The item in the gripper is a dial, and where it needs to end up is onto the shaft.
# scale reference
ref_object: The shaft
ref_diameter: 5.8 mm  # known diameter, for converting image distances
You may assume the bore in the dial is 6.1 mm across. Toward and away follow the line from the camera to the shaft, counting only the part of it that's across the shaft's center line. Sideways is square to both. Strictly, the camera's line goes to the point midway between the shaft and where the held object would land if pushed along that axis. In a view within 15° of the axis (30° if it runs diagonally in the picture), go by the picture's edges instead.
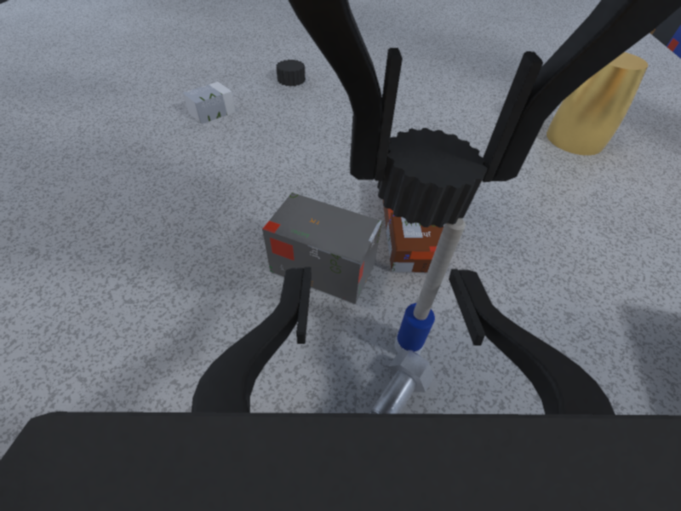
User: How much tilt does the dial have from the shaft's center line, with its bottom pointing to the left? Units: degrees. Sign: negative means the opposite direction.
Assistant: 3
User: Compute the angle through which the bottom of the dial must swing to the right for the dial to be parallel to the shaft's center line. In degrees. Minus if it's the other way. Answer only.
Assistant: 3
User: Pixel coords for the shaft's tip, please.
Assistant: [456, 221]
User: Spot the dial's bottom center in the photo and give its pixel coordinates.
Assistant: [422, 195]
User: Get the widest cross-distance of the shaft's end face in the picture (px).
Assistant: 14
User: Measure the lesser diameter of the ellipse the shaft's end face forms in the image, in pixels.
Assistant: 9
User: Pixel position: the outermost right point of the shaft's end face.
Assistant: [463, 222]
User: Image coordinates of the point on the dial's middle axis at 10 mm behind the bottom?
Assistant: [432, 166]
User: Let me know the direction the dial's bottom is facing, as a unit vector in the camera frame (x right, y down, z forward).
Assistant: [-0.10, 0.64, 0.76]
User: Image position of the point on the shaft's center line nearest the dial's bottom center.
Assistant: [463, 204]
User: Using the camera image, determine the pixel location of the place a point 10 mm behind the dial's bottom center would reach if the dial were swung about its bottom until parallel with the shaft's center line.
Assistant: [430, 166]
